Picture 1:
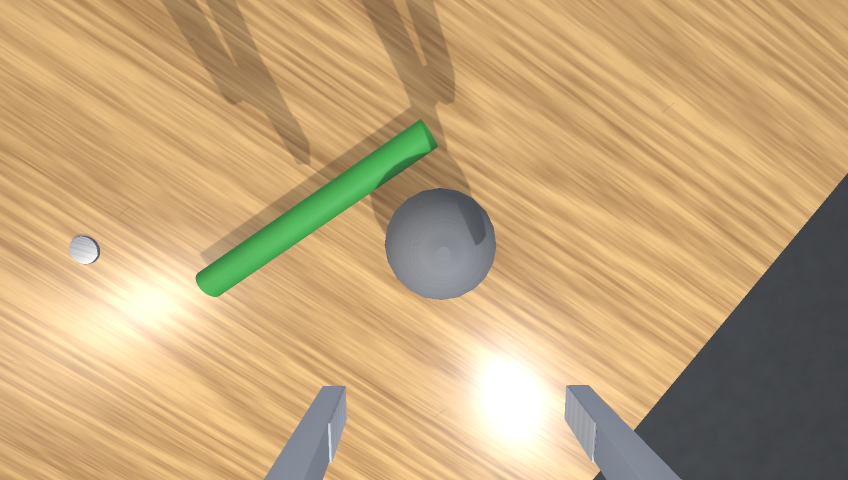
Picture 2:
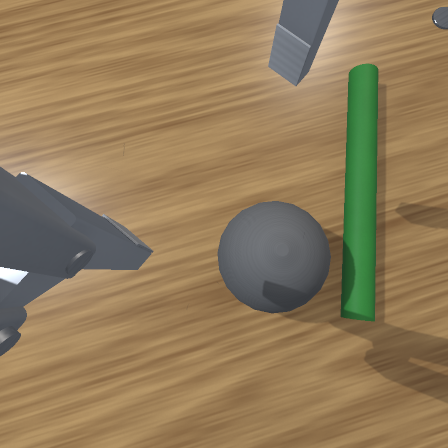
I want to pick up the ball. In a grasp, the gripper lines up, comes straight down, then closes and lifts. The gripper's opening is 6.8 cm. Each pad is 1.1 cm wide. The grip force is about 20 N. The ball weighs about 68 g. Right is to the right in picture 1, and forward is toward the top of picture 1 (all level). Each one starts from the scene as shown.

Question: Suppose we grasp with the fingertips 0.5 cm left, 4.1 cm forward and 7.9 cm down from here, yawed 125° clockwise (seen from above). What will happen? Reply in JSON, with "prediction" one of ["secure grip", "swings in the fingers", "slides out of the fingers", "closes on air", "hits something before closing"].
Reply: {"prediction": "secure grip"}

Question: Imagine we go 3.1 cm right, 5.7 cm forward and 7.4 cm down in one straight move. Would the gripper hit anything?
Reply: Yes.
